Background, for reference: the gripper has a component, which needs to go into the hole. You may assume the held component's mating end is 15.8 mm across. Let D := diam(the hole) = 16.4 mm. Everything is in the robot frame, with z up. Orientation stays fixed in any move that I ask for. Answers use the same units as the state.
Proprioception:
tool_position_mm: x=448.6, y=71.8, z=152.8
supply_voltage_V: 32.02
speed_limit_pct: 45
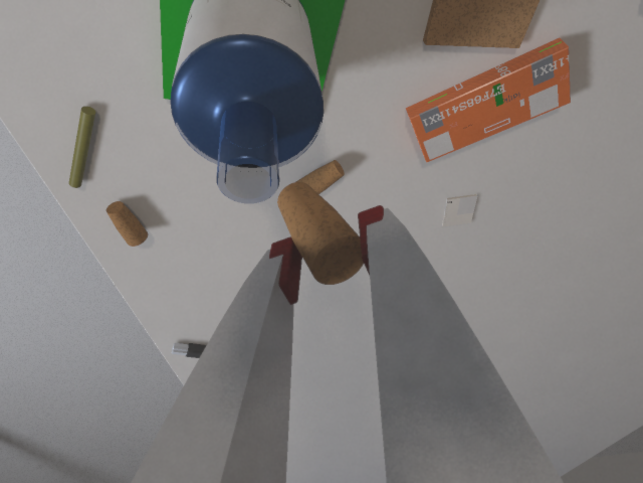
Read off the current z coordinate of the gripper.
152.8 mm
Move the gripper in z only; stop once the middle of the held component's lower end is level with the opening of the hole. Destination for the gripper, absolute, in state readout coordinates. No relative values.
x=448.6, y=71.8, z=137.5
